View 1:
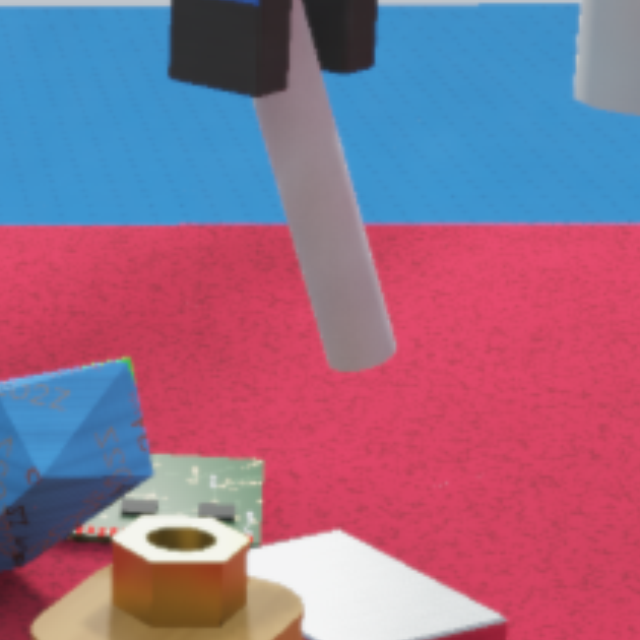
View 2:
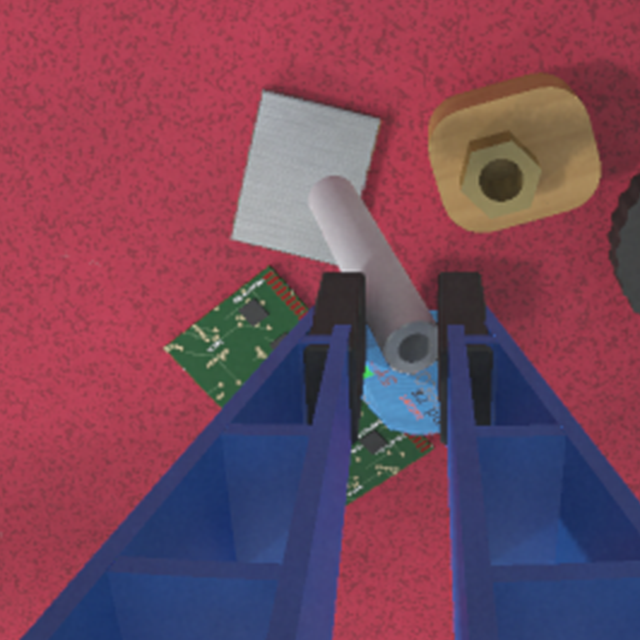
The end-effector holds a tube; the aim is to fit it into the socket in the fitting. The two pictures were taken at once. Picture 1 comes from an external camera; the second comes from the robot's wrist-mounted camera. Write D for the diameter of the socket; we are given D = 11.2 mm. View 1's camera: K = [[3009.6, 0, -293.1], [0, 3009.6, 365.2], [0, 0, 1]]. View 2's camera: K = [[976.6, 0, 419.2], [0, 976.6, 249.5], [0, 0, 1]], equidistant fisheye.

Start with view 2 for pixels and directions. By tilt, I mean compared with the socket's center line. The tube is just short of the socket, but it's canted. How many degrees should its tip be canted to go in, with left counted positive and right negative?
-18°
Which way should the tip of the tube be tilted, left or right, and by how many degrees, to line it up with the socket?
Right, 18 degrees
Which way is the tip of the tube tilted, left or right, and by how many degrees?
Left, 18 degrees
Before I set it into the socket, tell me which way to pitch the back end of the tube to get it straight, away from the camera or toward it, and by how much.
Toward the camera by 8°
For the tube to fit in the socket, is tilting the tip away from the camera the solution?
Yes
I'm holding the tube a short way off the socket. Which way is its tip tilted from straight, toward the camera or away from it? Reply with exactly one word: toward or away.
toward
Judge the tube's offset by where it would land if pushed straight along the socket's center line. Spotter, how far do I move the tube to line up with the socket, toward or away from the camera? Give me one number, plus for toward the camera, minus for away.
-2 mm
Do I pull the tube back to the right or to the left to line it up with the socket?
right
